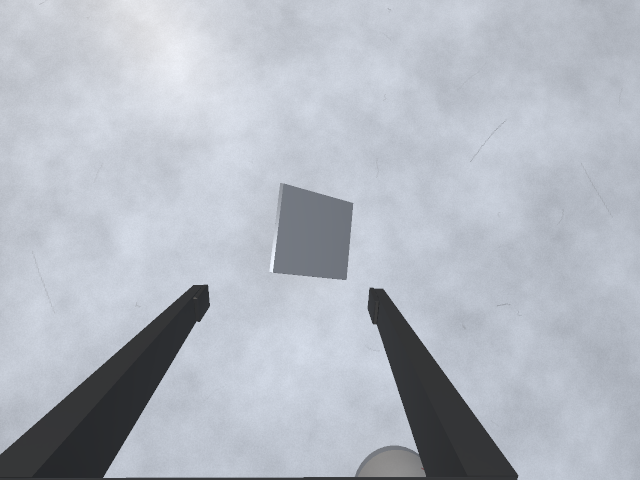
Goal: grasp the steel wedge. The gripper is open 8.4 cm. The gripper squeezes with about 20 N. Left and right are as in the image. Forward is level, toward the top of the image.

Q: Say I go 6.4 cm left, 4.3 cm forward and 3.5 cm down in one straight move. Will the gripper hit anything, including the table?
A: Yes
